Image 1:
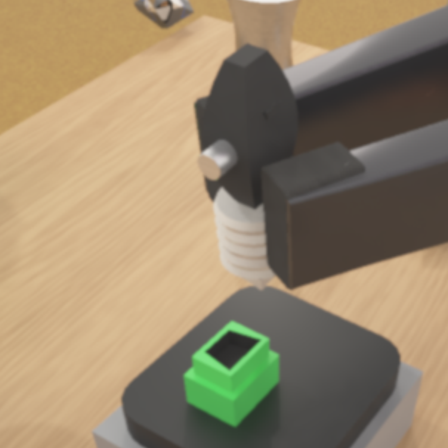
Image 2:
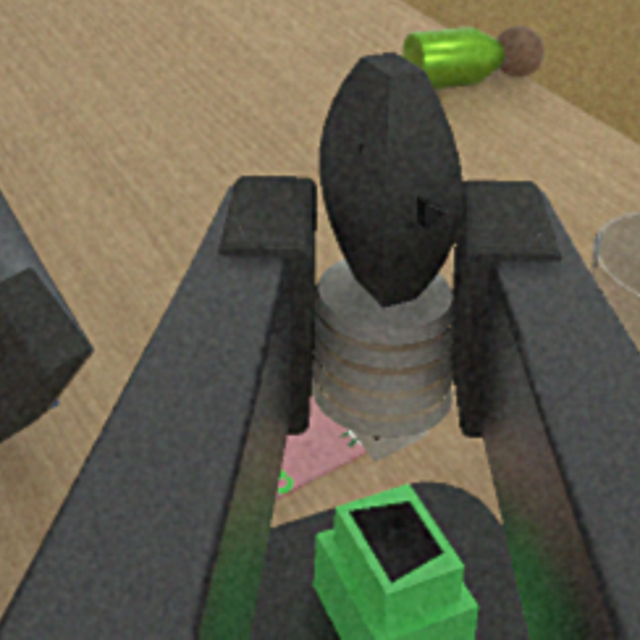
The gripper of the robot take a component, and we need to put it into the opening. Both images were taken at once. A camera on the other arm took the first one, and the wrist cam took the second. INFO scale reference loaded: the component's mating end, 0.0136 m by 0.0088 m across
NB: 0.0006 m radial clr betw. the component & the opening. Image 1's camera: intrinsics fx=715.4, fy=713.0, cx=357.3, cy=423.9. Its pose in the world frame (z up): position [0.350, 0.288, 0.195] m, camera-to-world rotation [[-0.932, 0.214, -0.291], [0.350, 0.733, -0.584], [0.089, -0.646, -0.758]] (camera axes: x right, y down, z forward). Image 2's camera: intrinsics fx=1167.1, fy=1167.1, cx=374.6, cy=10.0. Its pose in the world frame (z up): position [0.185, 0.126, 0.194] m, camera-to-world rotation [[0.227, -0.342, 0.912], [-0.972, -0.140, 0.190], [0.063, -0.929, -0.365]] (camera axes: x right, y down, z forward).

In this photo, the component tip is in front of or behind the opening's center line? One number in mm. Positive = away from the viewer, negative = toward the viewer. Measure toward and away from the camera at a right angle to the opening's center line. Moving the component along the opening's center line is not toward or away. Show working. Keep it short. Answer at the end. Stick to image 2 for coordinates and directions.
Image 2: tip at (380,425), opening at (398,535)
Image 1: tip at (261,269), opening at (231,347)
Let g be the gap along the axis, d the offset away from image 2's camera, and s the offset to the right in image 2
s ≈ -3.9 mm
In image 2 it looks 13.5 mm out along the axis: 0.7 g + 0.71 d + 0.01 s = 13.5
In image 1 it looks 19.1 mm out along the axis: 0.72 g - 0.24 d + 0.65 s = 19.1
Solving: g = 27.4 mm, d = -7.9 mm
=> -7.9
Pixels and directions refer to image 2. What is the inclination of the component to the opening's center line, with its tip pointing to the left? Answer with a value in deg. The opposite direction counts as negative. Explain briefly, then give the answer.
Tip at (380,425)
50 mm back along its center line: (391,83)
If it were straight, that would be at (407,95)
The difference has a component of 17.0 px to the left
At about 8.15 px/mm, that's 17.0 / 8.15 = 2.1 mm
Its rear end leans asin(2.1 / 50) = 2° that way, so its tip points to the right
=> -2
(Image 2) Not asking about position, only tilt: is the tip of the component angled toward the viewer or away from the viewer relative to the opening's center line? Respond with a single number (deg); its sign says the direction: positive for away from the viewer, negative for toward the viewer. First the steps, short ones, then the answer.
If it were straight, the component would be seen about 49° from end-on
It's seen about 53° from end-on
Its rear end leans 53 - 49 = 4° away from the viewer, so its tip points toward the viewer
=> -4
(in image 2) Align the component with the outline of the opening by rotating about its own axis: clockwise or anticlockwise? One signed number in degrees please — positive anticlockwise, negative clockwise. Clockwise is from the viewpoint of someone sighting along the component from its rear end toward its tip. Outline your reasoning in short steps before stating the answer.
Across its tip, its midline runs from (353,433) to (407,416)
Matched to the opening, that would run from (352,433) to (407,417)
So it's rolled about 1° anticlockwise
=> -1
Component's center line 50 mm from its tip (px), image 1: (246,68)
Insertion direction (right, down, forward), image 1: [-0.09, 0.65, 0.76]
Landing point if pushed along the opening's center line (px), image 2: (368,574)
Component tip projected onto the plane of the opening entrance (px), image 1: (263,348)
